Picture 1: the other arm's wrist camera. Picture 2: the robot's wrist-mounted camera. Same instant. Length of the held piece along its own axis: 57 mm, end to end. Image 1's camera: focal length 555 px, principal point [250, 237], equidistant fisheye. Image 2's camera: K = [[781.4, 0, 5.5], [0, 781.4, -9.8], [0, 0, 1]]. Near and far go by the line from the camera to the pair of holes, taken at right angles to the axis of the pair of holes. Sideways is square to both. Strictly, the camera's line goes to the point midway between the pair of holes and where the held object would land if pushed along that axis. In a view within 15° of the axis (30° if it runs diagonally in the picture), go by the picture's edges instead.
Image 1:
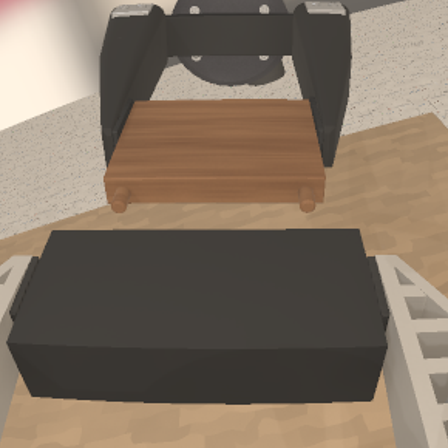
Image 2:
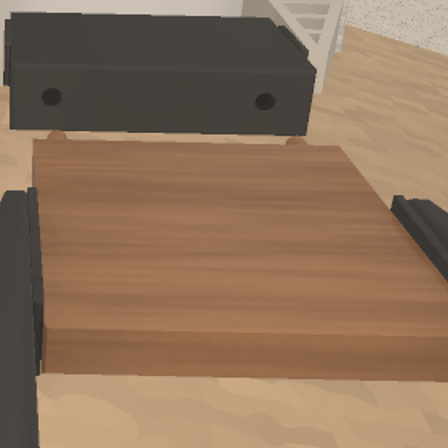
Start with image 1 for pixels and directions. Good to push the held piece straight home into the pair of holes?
Yes. It's lined up and straight, so push it straight in.

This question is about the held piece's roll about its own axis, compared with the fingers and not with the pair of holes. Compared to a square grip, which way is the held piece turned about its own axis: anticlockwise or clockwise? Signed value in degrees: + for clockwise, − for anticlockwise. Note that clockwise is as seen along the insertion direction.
0
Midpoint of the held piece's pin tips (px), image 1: [211, 207]
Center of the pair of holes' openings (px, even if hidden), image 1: [207, 255]
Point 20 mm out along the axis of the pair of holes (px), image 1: [212, 203]
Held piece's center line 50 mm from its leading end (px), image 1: [220, 119]
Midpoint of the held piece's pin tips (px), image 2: [175, 140]
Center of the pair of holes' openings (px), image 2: [158, 100]
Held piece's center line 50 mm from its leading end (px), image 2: [247, 317]
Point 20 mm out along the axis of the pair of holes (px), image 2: [177, 145]
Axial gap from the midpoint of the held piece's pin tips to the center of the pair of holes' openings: 18 mm
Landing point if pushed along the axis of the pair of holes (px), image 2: [158, 99]
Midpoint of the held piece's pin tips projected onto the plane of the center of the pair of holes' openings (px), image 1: [207, 254]
